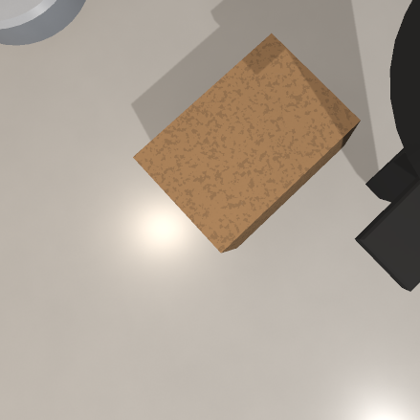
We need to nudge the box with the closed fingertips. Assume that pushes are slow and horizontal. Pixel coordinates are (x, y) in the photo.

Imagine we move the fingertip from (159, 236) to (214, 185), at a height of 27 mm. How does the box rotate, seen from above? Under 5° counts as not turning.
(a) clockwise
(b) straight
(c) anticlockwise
b
